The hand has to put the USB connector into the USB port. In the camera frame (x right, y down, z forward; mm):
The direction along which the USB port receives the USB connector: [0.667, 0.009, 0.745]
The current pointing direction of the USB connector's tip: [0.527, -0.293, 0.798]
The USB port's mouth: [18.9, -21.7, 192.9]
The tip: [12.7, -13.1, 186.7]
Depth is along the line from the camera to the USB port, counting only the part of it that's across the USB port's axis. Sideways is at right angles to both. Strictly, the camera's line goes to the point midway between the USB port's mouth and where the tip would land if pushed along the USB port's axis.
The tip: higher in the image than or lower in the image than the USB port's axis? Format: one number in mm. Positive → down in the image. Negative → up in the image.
8.7
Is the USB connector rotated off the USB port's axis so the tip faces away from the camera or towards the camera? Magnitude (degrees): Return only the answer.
away, 11 degrees
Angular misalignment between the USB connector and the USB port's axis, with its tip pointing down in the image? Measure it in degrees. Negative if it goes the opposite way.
-16
